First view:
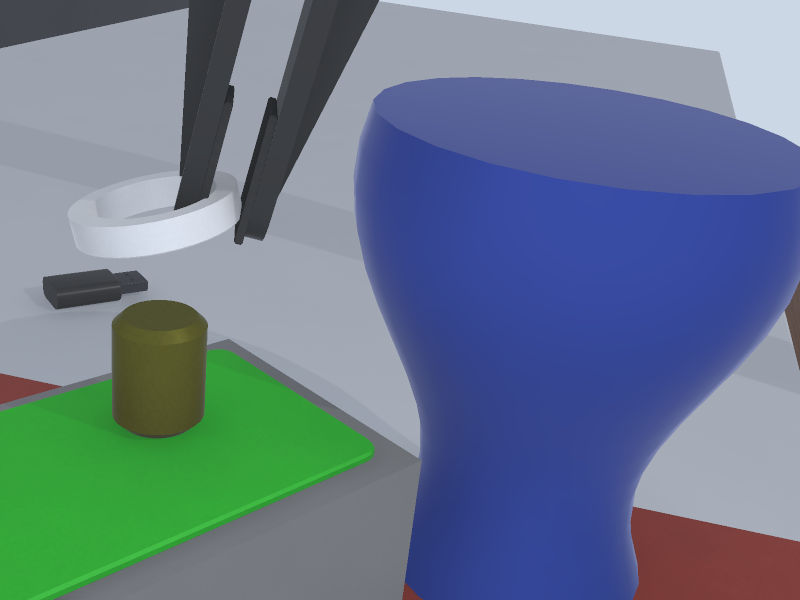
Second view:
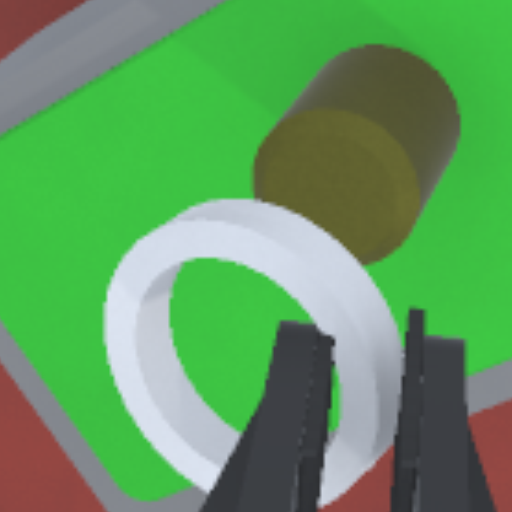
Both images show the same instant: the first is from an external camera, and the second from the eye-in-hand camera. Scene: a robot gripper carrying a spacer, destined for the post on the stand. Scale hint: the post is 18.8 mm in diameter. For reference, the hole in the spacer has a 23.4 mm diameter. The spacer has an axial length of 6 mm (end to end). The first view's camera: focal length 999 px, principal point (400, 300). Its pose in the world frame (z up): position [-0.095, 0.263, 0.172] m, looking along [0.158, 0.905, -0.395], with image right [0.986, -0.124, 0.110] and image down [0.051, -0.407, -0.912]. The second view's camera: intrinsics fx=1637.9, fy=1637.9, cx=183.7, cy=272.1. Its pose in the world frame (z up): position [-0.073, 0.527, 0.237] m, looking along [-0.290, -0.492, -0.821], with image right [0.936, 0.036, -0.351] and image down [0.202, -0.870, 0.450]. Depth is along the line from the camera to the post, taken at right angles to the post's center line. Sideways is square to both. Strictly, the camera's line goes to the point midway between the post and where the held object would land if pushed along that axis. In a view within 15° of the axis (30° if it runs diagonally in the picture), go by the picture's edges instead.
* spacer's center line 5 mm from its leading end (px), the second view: (239, 366)

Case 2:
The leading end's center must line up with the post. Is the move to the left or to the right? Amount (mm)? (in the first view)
0.2 mm right
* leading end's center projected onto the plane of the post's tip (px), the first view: (158, 328)

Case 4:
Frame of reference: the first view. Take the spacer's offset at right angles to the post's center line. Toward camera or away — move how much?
6.4 mm away from the camera.

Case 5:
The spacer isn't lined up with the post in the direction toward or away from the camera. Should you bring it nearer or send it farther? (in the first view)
Farther

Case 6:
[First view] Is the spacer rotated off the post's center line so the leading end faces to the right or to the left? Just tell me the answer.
right

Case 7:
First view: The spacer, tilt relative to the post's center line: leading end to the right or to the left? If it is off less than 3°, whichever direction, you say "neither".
right
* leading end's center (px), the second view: (267, 345)
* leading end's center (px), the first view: (160, 226)
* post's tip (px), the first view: (160, 314)
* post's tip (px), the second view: (329, 197)
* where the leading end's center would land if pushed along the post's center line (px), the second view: (327, 250)
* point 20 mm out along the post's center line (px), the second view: (271, 282)
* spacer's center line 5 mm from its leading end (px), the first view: (154, 201)
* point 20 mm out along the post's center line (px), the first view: (162, 220)
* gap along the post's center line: 21.1 mm
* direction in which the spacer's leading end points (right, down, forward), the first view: [0.13, 0.90, 0.41]
